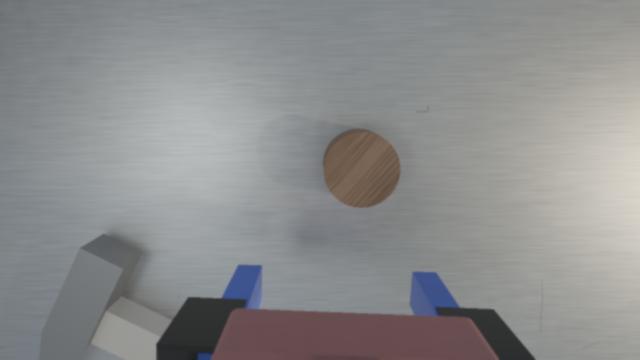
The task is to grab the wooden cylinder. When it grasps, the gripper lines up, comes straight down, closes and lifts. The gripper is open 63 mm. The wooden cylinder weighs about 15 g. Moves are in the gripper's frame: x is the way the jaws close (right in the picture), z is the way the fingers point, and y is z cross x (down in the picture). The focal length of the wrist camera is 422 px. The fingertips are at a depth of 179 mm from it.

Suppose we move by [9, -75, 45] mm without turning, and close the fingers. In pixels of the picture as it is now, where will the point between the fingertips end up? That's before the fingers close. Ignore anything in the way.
[357, 105]

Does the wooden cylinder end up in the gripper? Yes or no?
No

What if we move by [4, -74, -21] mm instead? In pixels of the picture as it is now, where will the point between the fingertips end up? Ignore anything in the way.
[361, 109]

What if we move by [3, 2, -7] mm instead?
[343, 297]
